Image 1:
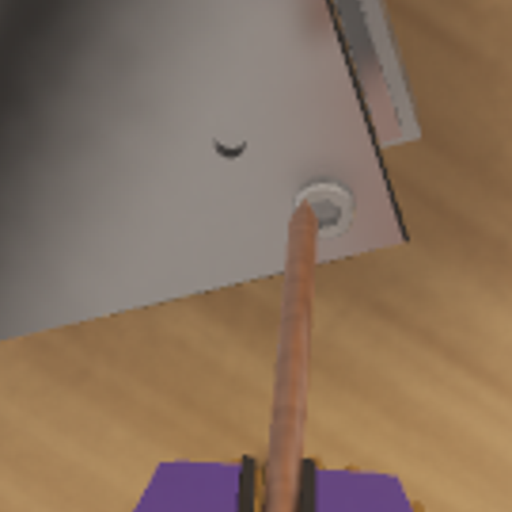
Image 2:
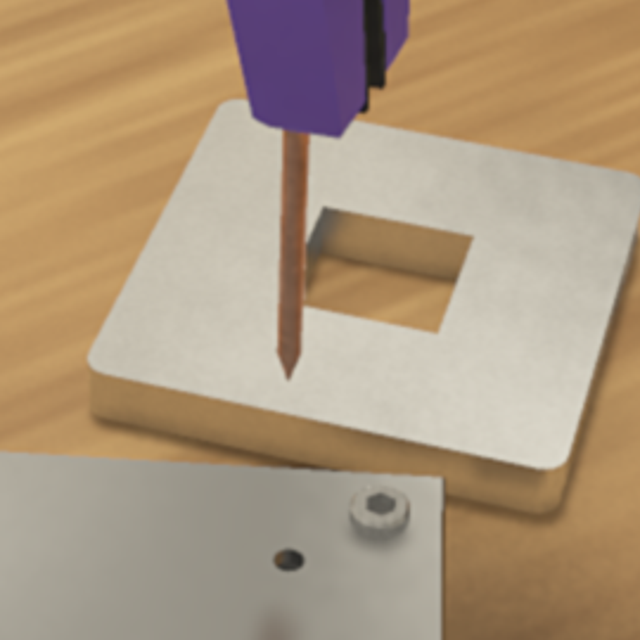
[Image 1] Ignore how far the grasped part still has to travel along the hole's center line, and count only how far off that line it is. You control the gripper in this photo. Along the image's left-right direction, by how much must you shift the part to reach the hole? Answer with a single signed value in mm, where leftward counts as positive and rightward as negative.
+5.9 mm
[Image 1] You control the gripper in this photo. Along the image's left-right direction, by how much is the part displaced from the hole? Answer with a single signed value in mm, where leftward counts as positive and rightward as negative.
-5.9 mm
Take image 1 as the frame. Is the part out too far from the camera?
No
